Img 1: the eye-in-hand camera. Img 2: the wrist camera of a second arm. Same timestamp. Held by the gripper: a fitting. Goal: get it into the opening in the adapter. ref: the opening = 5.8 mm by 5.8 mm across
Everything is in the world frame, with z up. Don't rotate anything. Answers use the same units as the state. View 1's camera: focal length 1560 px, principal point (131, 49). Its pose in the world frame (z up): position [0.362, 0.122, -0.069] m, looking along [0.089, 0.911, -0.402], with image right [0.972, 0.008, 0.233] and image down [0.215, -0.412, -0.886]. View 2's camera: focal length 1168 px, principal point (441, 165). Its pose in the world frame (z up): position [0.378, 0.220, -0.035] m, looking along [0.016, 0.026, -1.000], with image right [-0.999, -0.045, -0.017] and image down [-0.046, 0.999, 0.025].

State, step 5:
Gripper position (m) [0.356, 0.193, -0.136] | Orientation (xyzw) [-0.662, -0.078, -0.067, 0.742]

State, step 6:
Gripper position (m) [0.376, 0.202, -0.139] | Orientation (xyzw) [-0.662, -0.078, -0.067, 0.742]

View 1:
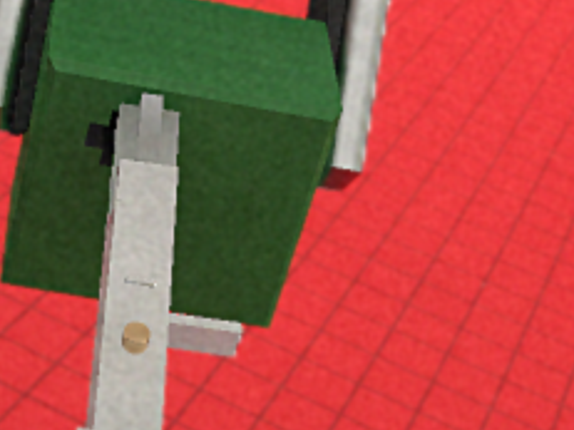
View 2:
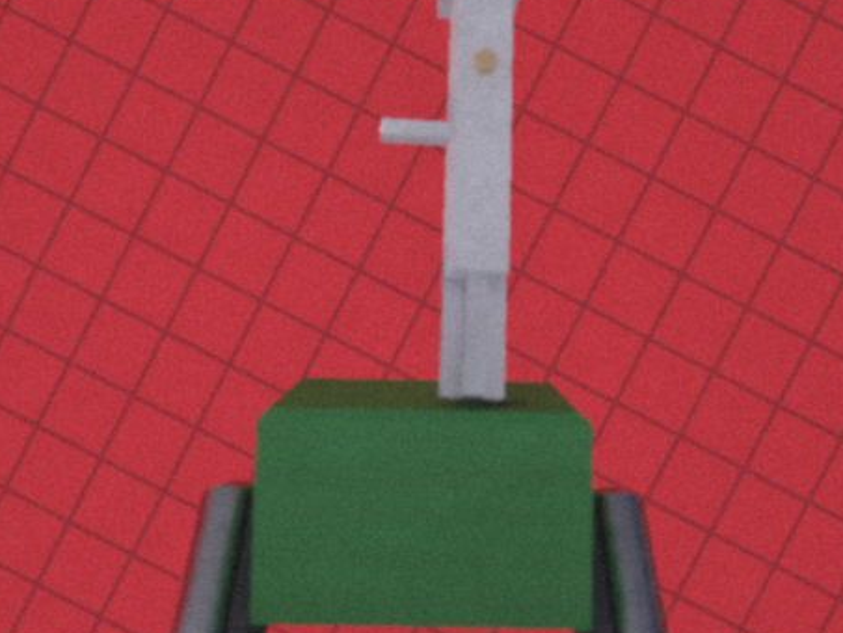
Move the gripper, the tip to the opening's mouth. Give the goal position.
[0.374, 0.203, -0.142]
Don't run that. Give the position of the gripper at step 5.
[0.356, 0.193, -0.136]
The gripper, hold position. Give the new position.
[0.376, 0.202, -0.139]
